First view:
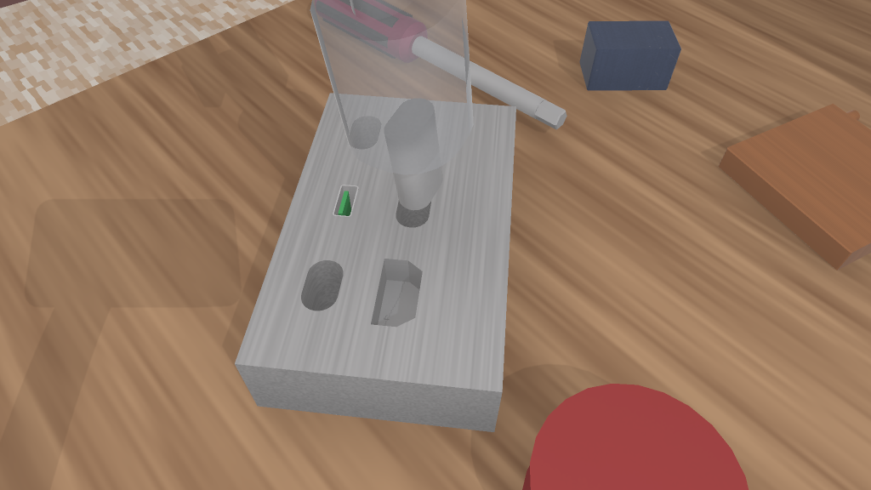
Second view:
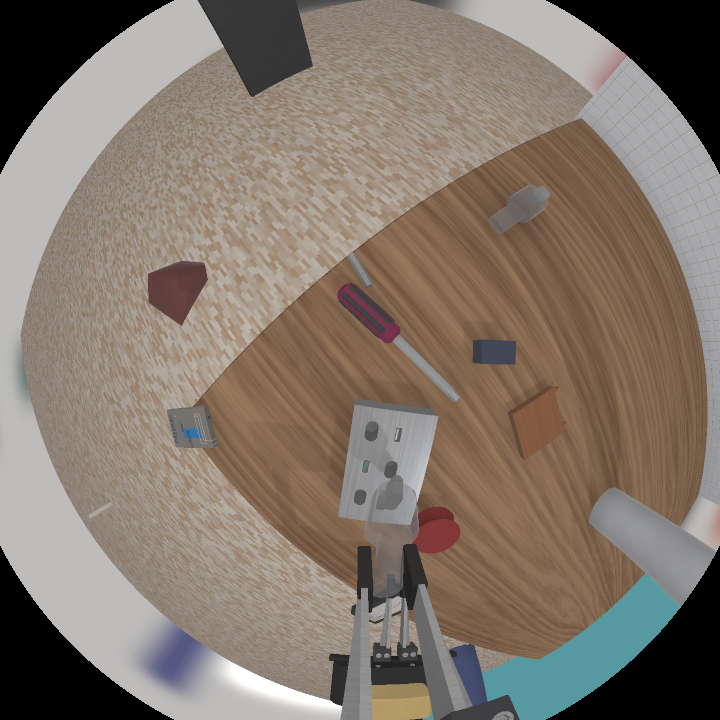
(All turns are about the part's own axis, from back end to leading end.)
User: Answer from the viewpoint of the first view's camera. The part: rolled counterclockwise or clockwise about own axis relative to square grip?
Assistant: clockwise

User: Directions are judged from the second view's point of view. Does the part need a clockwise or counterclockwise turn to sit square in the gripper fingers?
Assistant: counterclockwise

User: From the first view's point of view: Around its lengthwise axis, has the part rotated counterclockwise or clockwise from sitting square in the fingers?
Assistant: clockwise

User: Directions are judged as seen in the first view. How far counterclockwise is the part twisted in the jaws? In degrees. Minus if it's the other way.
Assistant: -29
